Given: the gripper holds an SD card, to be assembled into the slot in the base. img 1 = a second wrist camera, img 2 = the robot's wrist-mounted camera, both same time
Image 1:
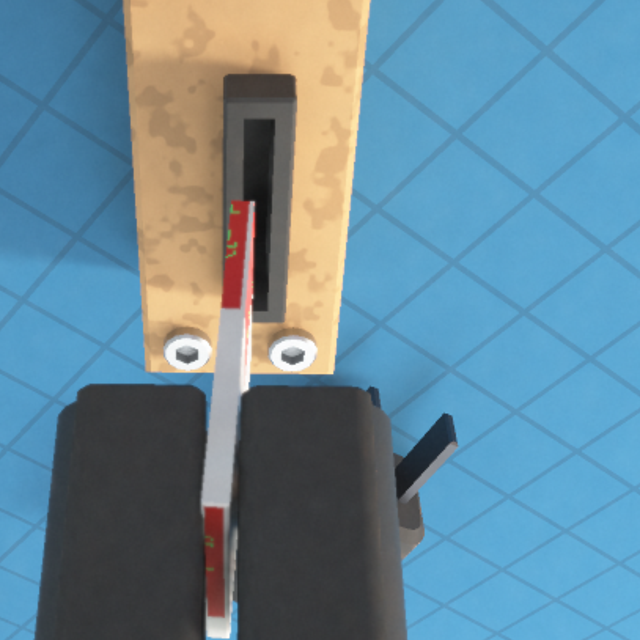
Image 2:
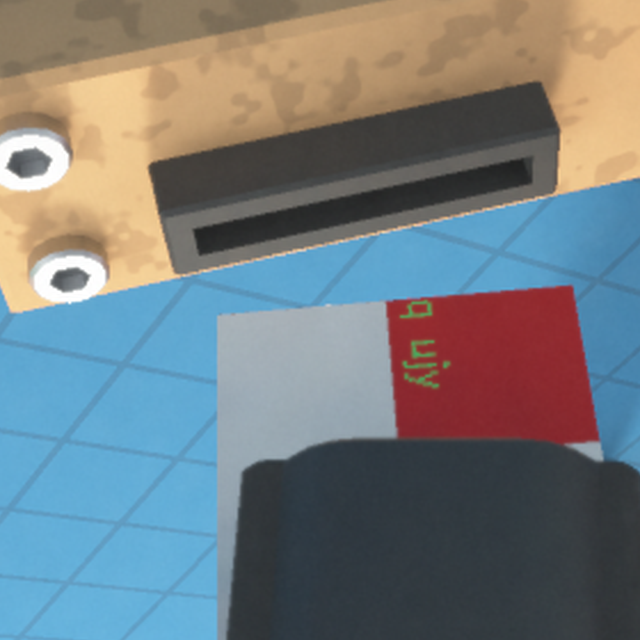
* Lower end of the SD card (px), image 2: [395, 307]
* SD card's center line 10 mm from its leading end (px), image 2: [405, 427]
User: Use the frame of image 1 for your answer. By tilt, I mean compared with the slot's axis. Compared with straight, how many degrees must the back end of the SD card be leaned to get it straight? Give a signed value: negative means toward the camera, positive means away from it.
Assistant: -9.7°
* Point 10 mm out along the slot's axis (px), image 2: [399, 314]
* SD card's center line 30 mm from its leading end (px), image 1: [218, 557]
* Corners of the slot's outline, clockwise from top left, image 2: [192, 228], [533, 155], [532, 183], [198, 256]
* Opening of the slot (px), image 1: [256, 221]
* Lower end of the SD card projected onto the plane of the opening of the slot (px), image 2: [360, 192]
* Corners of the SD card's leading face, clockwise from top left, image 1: [231, 198], [254, 199], [250, 360], [231, 359]
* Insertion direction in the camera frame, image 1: [0.03, -0.68, 0.74]
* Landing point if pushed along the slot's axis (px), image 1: [241, 224]
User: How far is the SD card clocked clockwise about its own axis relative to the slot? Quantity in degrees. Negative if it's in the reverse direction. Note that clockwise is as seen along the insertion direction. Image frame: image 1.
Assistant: 0.0
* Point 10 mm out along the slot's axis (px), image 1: [257, 280]
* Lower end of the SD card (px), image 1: [241, 286]
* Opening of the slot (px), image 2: [366, 205]
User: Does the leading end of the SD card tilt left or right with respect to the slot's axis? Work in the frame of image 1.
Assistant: Right
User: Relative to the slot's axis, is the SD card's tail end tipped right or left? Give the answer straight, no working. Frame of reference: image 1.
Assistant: Left
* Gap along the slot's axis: 1.1 cm
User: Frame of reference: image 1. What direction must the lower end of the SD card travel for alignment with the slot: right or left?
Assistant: Right
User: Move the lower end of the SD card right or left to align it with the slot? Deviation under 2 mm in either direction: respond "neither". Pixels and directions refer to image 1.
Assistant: neither
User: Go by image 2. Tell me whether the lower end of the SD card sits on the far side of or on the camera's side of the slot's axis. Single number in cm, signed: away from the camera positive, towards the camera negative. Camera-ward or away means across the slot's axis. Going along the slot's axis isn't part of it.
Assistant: -0.2
